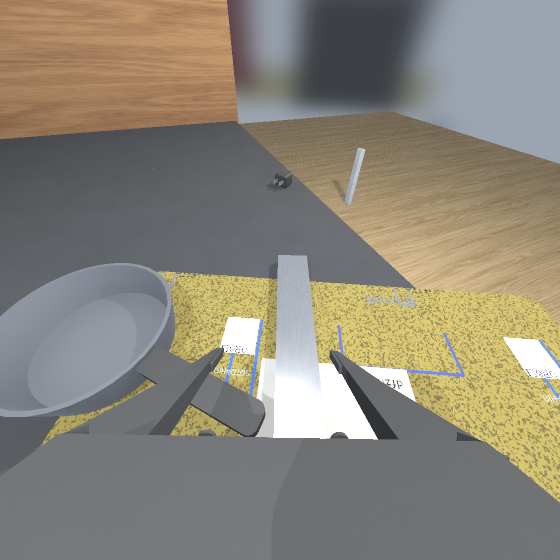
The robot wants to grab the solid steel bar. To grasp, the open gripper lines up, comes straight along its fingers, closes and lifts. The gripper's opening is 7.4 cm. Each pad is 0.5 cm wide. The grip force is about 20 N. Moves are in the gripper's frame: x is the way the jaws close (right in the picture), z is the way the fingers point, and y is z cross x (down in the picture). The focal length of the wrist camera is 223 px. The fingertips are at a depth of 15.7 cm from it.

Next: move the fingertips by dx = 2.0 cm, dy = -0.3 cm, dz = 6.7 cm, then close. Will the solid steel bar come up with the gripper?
Yes
